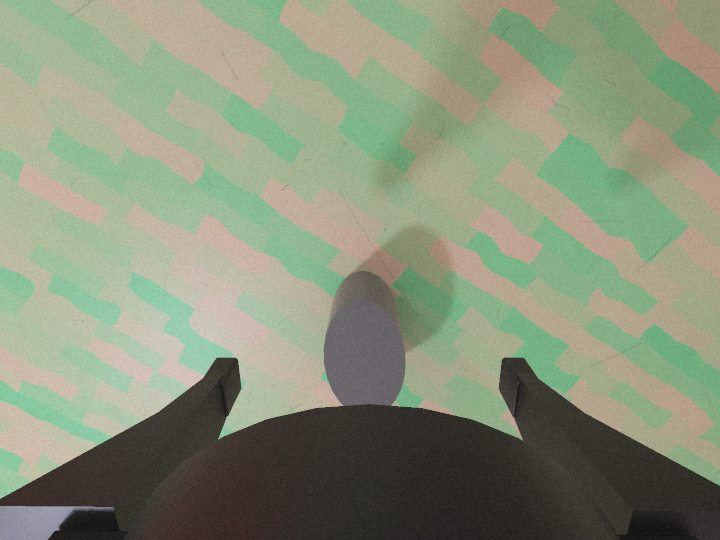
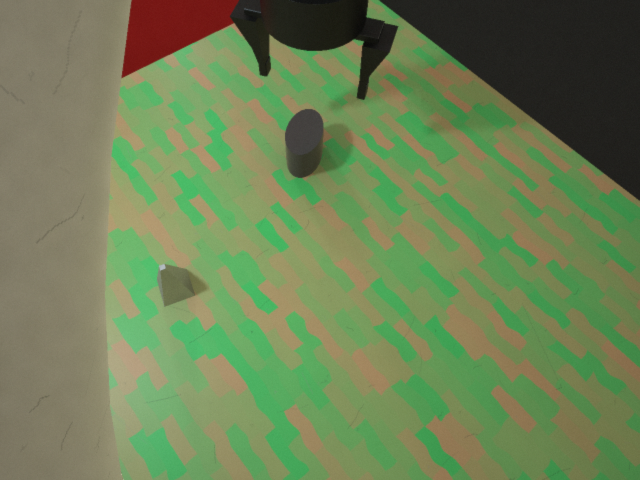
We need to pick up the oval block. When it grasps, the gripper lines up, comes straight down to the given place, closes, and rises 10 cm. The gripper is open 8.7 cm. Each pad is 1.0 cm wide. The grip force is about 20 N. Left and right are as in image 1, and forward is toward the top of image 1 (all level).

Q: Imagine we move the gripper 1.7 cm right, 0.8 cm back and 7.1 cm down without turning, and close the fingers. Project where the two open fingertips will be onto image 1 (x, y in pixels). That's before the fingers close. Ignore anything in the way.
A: (315, 308) and (489, 308)

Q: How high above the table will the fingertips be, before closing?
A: 1.1 cm

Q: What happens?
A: It's held firmly, and lifts cleanly.

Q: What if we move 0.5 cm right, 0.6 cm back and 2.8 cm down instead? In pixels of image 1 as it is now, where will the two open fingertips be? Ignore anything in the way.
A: (274, 348) and (490, 348)

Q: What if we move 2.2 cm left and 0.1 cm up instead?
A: (173, 374) and (433, 374)

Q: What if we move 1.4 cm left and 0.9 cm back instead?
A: (201, 395) and (455, 396)
